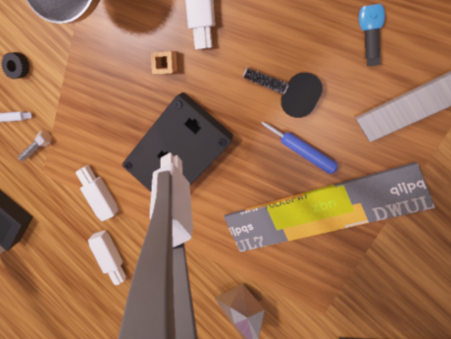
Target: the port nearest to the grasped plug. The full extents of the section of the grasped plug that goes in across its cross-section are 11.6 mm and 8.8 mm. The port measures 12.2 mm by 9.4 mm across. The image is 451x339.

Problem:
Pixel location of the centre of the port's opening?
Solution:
(192, 126)
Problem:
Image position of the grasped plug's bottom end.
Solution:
(171, 162)
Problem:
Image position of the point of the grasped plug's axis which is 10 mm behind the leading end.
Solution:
(171, 172)
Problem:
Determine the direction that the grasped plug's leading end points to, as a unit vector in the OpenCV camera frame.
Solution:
[0.00, -0.46, 0.89]
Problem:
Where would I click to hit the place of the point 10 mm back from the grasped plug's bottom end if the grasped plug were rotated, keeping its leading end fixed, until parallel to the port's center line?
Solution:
(166, 168)
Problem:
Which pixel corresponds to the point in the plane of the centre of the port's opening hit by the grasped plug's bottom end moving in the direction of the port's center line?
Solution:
(195, 131)
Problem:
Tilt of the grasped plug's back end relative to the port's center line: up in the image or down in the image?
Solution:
down
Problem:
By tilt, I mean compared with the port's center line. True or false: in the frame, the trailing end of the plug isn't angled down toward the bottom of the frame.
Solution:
False
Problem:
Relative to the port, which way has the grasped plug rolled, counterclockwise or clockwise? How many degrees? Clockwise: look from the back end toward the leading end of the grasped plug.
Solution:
clockwise, 21°
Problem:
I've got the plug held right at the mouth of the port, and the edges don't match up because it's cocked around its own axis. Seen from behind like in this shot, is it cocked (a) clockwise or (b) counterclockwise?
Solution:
a
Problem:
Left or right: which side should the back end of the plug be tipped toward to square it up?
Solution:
Left
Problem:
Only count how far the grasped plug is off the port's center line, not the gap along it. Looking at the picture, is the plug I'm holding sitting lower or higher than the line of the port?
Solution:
lower
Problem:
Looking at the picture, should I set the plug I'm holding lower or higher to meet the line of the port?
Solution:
higher
